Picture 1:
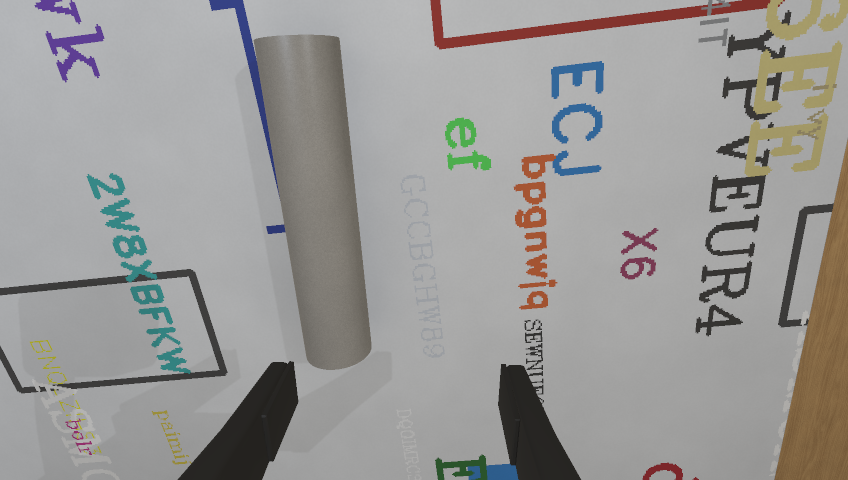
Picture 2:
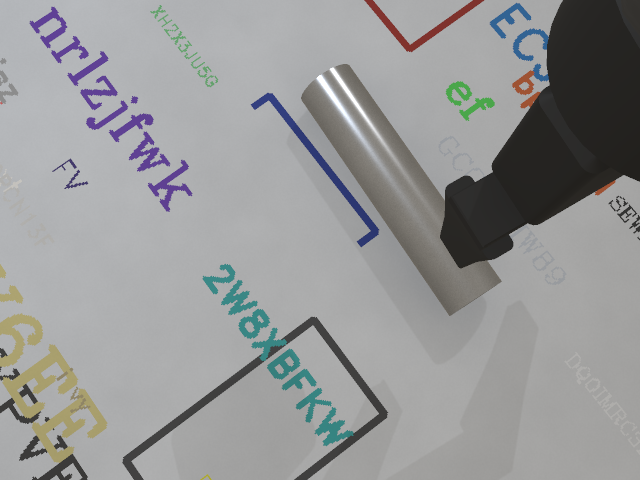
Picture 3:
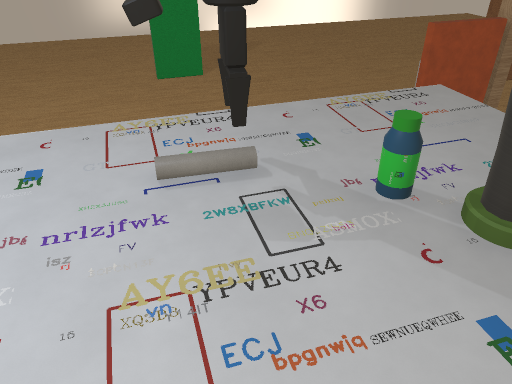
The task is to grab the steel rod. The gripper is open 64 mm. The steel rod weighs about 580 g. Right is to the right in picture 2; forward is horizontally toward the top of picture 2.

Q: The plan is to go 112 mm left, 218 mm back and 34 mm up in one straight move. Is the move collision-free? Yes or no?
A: Yes
